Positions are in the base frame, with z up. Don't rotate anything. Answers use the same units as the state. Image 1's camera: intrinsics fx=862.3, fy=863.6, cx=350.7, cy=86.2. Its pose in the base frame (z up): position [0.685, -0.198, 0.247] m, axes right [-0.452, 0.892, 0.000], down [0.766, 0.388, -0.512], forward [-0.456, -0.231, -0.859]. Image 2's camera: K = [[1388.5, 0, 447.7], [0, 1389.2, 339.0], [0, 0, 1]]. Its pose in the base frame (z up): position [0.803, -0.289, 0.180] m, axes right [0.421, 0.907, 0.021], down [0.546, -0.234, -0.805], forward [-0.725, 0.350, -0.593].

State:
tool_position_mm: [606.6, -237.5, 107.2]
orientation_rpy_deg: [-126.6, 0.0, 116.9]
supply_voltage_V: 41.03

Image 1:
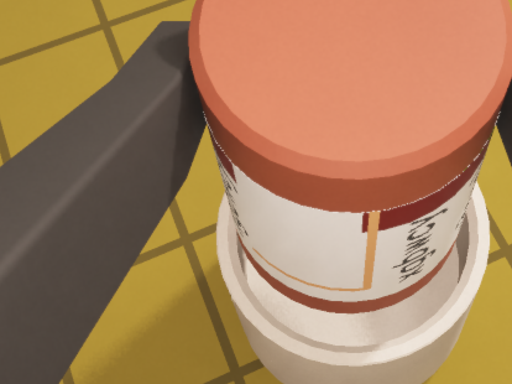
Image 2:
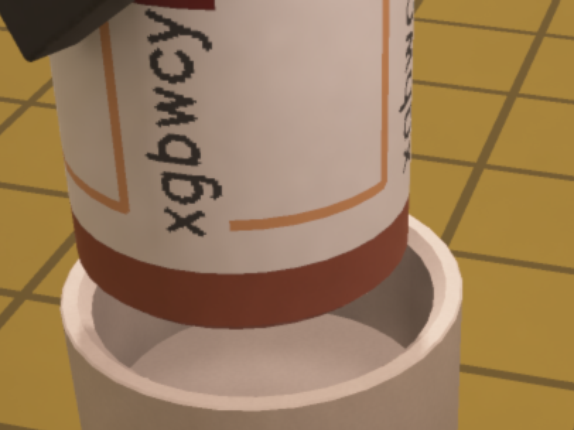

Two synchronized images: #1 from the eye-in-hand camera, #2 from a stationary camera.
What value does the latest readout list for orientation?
[-126.6, 0.0, 116.9]

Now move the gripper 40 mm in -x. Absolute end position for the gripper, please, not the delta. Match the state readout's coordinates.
[566.6, -237.5, 107.2]

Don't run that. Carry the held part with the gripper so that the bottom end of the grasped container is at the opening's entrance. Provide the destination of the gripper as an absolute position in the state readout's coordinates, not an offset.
[608.2, -235.3, 99.4]
